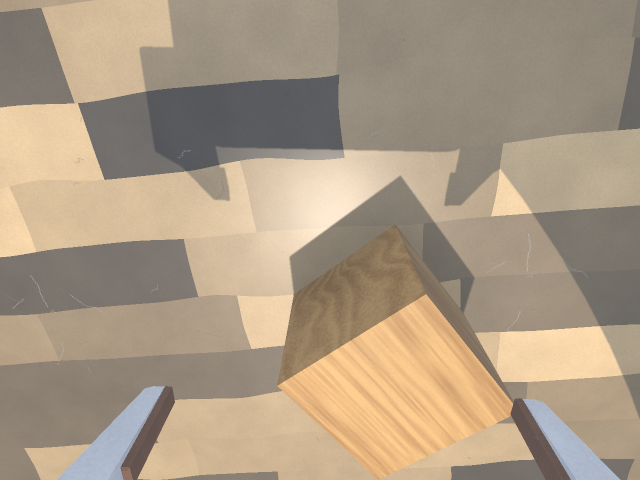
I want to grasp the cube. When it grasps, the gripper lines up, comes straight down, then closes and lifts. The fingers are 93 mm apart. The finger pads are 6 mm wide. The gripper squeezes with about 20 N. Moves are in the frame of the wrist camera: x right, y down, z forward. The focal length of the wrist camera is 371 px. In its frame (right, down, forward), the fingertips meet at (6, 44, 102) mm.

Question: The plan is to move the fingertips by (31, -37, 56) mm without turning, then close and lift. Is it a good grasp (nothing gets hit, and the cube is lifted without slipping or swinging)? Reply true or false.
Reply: false

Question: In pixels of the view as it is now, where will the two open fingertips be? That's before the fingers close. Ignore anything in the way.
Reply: (296, 253) and (515, 258)

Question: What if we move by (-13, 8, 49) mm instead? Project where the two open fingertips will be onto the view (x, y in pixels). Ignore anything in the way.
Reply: (190, 362) and (417, 370)
